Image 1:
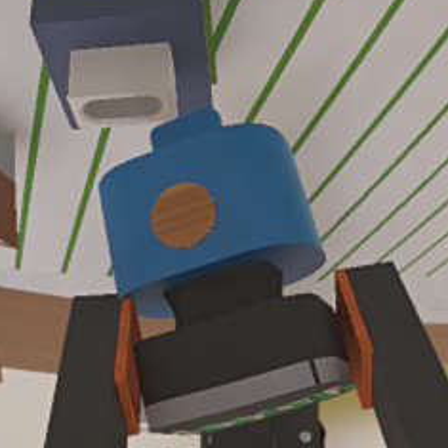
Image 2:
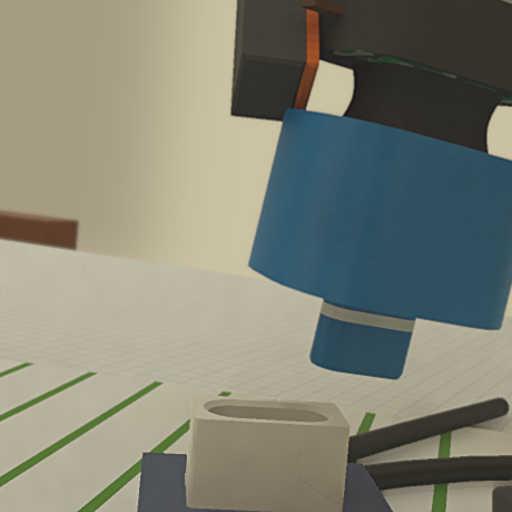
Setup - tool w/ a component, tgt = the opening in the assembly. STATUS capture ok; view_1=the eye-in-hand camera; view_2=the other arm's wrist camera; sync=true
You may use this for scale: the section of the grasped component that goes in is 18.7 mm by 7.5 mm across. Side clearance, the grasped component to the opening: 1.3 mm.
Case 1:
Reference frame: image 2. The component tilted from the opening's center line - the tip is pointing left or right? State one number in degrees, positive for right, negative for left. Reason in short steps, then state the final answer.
Tip at (355, 369)
50 mm back along its center line: (421, 100)
If it were straight, that would be at (380, 94)
The difference has a component of 41.8 px right
At about 5.59 px/mm, that's 41.8 / 5.59 = 7.5 mm
Its back end leans asin(7.5 / 50) = 9° that way, so its tip points left
So: -9
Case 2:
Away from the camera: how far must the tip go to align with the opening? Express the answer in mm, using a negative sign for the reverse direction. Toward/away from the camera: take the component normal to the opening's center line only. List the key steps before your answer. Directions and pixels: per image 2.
Image 2: tip at (355, 369), opening at (268, 410)
Image 1: tip at (184, 123), opening at (123, 110)
Let g be the gap along the axis, d the offset away from image 2's camera, and s the offset to the right in image 2
s ≈ 14.7 mm
In image 2 it looks 8.5 mm out along the axis: 0.97 g + 0.26 d - 0.01 s = 8.5
In image 1 it looks 3.3 mm out along the axis: 0.84 g - 0.54 d + 0.01 s = 3.3
Solving: g = 7.4 mm, d = 5.7 mm
So: -5.7
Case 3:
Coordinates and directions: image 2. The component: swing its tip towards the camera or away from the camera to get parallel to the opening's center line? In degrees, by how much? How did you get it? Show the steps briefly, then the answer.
If it were straight, the component would be seen about 78° from end-on
It's seen about 78° from end-on
Its back end leans 78 - 78 = 0°
So: 0°
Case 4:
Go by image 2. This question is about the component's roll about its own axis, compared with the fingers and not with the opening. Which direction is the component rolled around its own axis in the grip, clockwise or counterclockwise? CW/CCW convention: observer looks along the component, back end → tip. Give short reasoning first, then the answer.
Across its tip, its midline runs from (313, 363) to (395, 375)
Square in the fingers, that would run from (308, 359) to (400, 379)
So it's rolled about 17° counterclockwise
So: counterclockwise
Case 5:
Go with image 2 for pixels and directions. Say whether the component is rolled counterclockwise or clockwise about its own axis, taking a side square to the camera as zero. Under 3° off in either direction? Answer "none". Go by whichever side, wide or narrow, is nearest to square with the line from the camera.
counterclockwise
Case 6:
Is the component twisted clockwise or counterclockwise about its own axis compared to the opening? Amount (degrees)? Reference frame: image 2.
counterclockwise, 17°
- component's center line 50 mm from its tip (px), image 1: (232, 315)
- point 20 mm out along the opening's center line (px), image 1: (124, 179)
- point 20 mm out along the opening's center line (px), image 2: (278, 297)
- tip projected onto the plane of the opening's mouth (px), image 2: (351, 410)
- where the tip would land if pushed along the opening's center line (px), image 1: (182, 98)
